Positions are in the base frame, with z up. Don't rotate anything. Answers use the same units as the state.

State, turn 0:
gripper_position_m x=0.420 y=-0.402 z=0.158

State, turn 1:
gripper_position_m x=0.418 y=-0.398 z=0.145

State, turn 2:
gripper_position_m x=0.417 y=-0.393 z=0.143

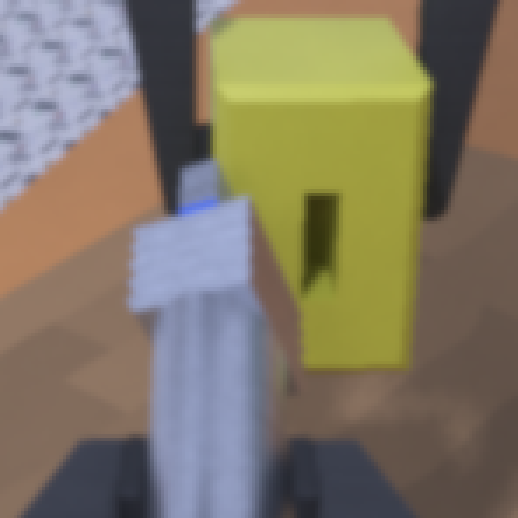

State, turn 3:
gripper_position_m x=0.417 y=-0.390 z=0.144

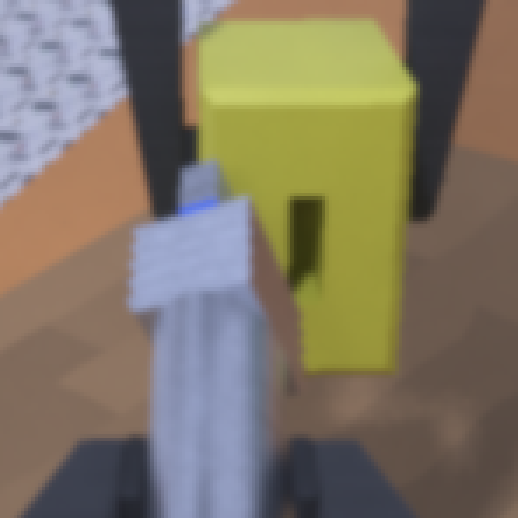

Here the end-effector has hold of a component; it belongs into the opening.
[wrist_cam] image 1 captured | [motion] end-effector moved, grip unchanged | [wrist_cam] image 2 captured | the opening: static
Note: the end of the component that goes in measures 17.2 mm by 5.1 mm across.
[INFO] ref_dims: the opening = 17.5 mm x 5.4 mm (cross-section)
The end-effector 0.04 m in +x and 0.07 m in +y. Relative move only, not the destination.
x=0.040 y=0.070 z=0.000
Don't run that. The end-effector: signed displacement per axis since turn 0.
x=-0.003 y=0.012 z=-0.014
